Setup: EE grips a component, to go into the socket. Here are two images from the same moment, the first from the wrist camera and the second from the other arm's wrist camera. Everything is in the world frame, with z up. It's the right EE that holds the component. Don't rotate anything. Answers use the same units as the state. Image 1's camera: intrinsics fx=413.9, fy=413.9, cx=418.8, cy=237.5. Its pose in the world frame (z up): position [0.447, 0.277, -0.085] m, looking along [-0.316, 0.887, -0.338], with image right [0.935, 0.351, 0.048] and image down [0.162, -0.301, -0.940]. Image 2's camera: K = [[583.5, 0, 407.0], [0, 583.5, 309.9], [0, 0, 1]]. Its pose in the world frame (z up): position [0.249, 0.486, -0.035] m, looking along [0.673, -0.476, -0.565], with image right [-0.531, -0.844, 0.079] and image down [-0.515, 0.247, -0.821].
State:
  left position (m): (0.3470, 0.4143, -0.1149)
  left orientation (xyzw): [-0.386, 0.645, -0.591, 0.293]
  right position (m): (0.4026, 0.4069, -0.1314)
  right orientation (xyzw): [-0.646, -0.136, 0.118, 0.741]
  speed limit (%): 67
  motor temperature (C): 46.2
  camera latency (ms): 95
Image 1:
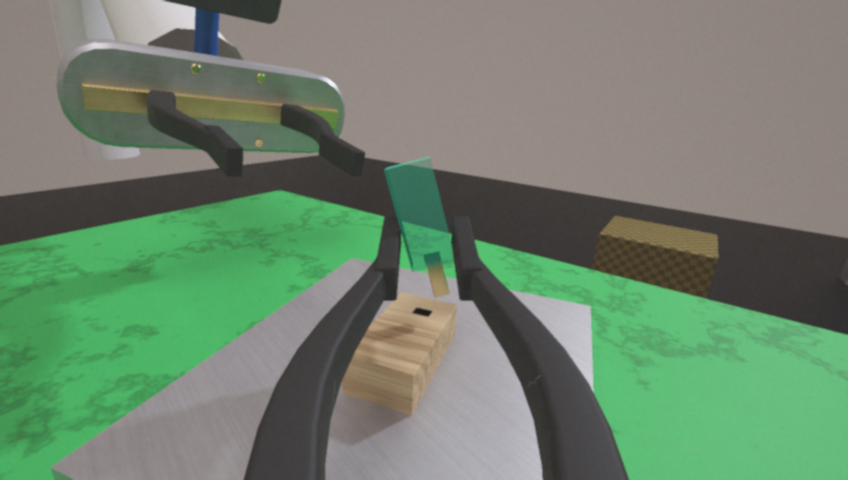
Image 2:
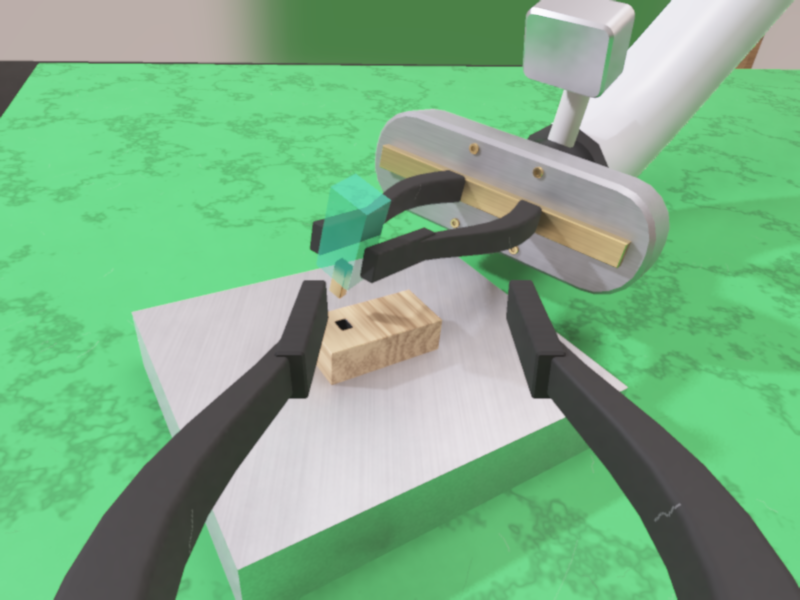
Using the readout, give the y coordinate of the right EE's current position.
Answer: 0.4069
